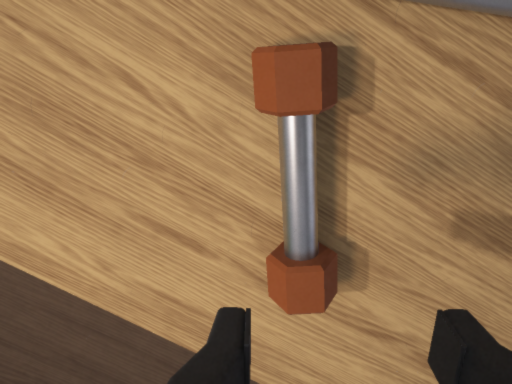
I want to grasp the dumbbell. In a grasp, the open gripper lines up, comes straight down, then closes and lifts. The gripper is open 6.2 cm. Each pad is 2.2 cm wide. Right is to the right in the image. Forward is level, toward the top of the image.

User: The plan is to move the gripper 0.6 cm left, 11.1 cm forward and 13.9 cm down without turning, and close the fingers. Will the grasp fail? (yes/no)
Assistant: yes

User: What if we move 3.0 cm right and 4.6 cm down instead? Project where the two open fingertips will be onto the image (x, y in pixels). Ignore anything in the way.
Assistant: [319, 264] and [457, 265]

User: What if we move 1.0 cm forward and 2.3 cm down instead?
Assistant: [252, 273] and [411, 274]

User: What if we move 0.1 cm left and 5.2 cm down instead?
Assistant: [250, 258] and [383, 259]
